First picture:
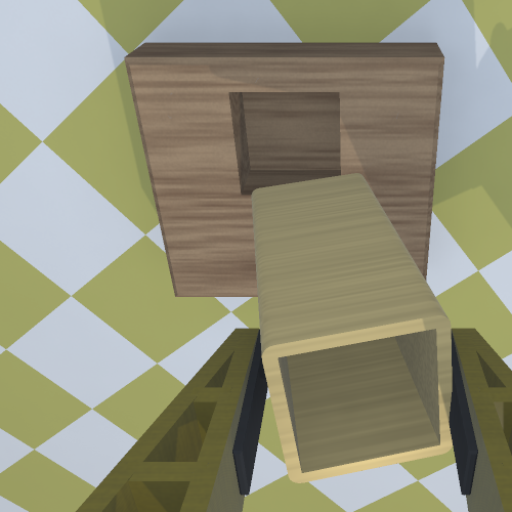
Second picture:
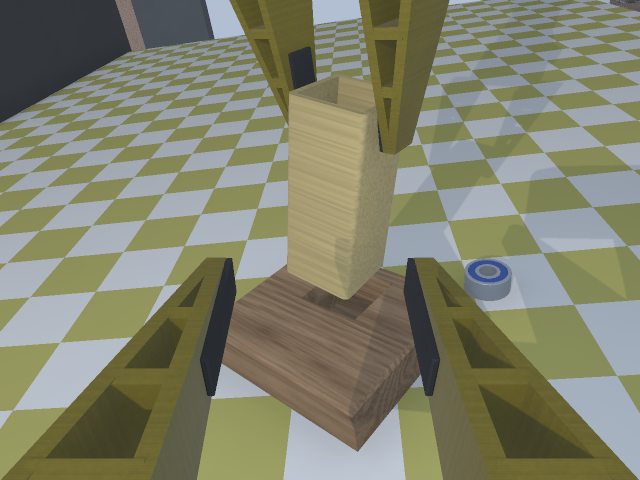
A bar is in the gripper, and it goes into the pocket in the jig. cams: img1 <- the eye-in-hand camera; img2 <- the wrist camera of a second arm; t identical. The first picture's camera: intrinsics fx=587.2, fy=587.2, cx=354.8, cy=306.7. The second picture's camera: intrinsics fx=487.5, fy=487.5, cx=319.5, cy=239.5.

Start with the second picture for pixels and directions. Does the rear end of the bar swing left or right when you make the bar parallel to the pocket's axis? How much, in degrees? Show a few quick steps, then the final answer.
Leading end at x=335, y=267
50 mm back along its center line: x=344, y=156
If it were straight, that would be at x=318, y=154
The difference has a component of 25.4 px right
At about 2.79 px/mm, that's 25.4 / 2.79 = 9.1 mm
Its rear end leans asin(9.1 / 50) = 10° that way, so its leading end points left
Answer: left, 10°
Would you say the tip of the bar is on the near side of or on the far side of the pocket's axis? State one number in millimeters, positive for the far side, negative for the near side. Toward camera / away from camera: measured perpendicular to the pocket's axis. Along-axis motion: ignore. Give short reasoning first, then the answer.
The second picture: leading end at x=335, y=267, pocket at x=347, y=290
The first picture: leading end at x=315, y=233, pocket at x=287, y=146
Let g be the gap along the axis, d the offset away from the second picture's camera, and s the offset to the right in the second picture
s ≈ -3.8 mm
In the second picture it looks 10.2 mm out along the axis: 0.79 g + 0.61 d + 0.01 s = 10.2
In the first picture it looks 13.2 mm across the axis (right is positive): -0.88 d + 0.48 s = 13.2
Solving: g = 26.1 mm, d = -17.1 mm
Answer: -17.1
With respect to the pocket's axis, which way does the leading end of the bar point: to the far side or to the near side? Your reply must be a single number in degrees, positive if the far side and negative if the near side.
3
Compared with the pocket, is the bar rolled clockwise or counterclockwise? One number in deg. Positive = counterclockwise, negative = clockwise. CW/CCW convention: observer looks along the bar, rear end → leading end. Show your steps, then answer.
Across its leading end, its midline runs from x=306, y=253 to x=366, y=281
Matched to the pocket, that would run from x=308, y=252 to x=364, y=283
So it's rolled about 5° counterclockwise
Answer: 5
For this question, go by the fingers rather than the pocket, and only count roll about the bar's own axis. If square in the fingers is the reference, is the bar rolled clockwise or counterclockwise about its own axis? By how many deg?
counterclockwise, 6°
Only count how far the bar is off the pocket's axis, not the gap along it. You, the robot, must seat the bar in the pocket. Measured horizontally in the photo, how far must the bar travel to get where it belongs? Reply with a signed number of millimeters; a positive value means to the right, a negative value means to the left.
+3.8 mm
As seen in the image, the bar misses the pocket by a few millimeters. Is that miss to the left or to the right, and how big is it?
To the left, 3.8 mm
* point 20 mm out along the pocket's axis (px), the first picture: x=280, y=172
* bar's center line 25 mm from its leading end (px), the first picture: x=327, y=274
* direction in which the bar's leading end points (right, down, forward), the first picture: [-0.17, -0.50, 0.85]
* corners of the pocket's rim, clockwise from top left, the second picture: x=302, y=297, x=342, y=264, x=393, y=282, x=353, y=320
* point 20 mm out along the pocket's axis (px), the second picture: x=342, y=255
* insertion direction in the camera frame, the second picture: [0.14, 0.84, 0.52]
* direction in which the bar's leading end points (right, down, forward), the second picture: [-0.05, 0.82, 0.57]
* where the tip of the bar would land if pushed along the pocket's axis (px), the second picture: x=342, y=314
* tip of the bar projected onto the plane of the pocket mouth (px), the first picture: x=320, y=193
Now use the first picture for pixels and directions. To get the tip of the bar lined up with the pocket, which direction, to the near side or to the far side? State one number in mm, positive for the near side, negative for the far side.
12.6
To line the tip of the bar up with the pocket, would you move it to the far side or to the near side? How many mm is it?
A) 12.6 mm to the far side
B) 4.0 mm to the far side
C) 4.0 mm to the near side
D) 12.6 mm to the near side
D
